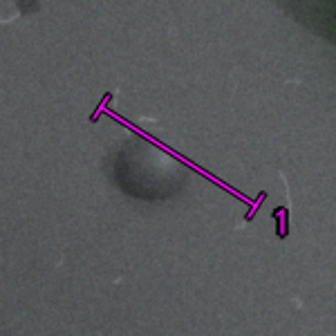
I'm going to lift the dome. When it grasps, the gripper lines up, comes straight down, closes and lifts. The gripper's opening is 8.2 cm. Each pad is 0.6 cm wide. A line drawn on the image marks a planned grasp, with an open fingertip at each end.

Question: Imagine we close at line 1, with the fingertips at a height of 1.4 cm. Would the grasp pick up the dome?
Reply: No
